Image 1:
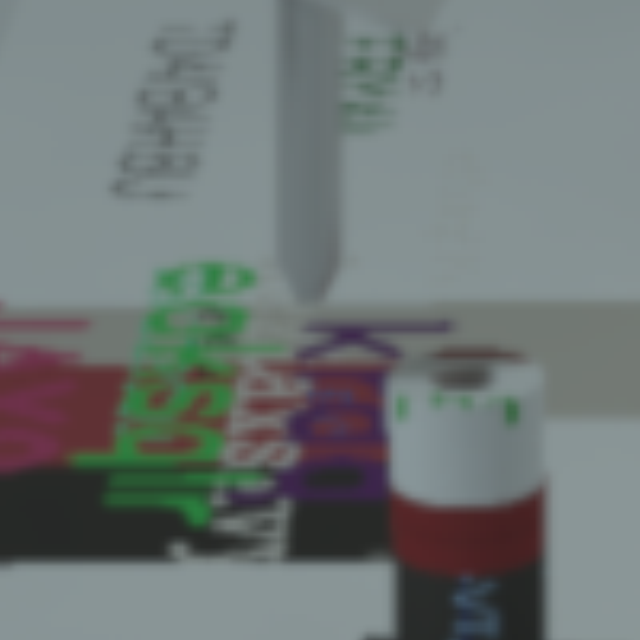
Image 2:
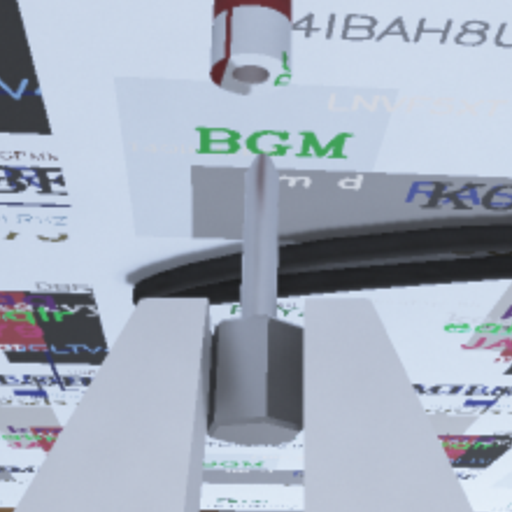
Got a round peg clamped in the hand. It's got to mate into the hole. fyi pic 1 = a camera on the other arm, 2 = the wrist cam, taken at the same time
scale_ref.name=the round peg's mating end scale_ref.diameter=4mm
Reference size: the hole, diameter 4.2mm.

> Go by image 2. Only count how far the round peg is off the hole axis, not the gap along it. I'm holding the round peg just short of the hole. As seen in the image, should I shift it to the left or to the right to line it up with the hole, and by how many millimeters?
To the left, 2 mm
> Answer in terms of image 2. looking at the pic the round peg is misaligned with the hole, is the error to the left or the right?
to the right
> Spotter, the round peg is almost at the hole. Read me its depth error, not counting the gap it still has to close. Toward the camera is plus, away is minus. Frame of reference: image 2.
-9 mm
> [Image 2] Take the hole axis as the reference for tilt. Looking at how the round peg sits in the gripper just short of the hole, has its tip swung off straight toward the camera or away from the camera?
Its tip has swung 2° away from the camera.
